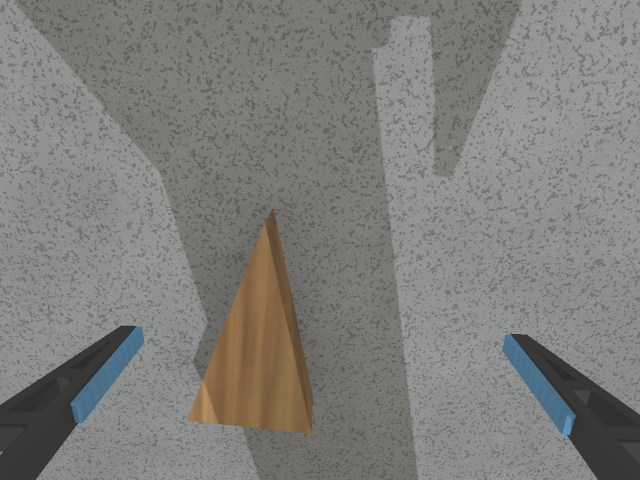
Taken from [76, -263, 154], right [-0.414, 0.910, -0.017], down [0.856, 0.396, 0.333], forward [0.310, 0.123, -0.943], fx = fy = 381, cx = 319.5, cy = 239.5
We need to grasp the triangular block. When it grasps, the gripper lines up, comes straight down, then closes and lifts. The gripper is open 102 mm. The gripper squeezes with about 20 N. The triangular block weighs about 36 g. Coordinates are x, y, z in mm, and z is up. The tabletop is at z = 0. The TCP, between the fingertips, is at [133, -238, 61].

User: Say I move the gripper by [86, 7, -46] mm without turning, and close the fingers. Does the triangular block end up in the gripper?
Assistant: No.

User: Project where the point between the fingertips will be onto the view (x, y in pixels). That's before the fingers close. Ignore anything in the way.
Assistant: [259, 429]

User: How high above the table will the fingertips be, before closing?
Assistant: 16 mm
